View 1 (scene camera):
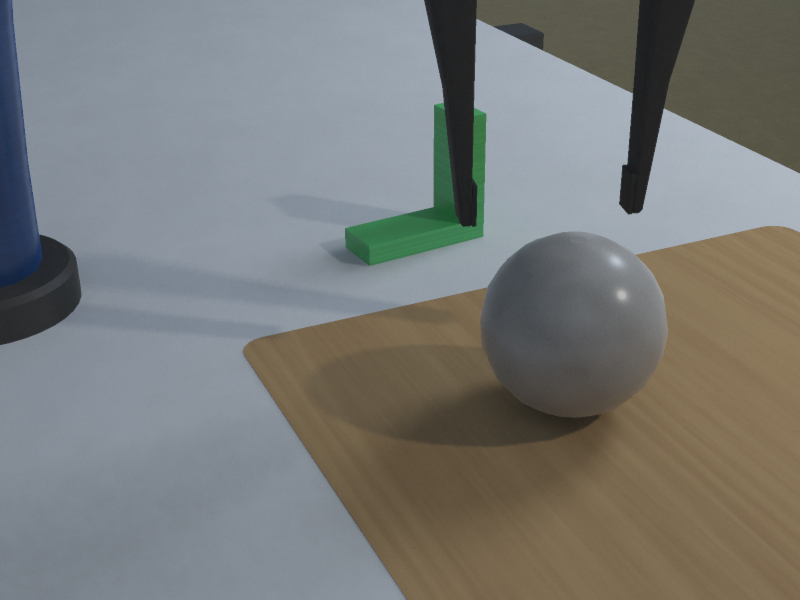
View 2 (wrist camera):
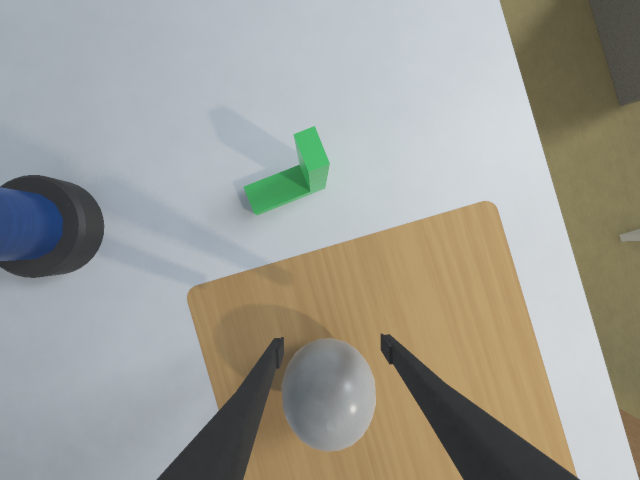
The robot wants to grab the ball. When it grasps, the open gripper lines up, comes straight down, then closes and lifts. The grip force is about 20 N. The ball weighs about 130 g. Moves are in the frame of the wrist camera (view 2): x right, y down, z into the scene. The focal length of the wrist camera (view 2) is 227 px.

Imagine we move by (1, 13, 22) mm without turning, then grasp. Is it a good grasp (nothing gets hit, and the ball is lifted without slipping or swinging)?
No
